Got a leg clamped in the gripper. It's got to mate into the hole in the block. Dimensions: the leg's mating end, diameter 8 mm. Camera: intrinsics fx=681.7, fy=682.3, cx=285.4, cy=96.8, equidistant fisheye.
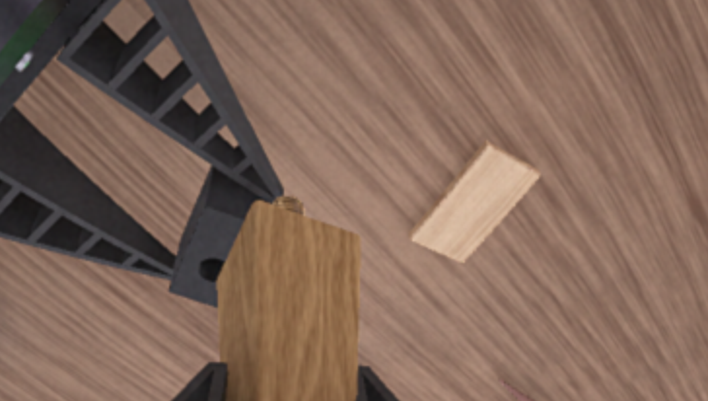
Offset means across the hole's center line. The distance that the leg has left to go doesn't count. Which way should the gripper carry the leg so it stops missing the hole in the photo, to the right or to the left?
It should carry it to the left.

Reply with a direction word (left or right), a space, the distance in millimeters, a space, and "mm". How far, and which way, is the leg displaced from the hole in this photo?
right 16.6 mm

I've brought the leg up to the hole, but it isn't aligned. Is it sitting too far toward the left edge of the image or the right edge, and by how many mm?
The right edge, 16.6 mm

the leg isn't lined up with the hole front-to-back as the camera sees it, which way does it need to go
back, away from the camera

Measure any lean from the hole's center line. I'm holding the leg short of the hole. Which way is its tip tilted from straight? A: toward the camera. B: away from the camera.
B

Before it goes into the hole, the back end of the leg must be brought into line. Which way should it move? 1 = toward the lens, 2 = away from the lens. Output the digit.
2

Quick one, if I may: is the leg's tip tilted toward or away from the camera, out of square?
Away
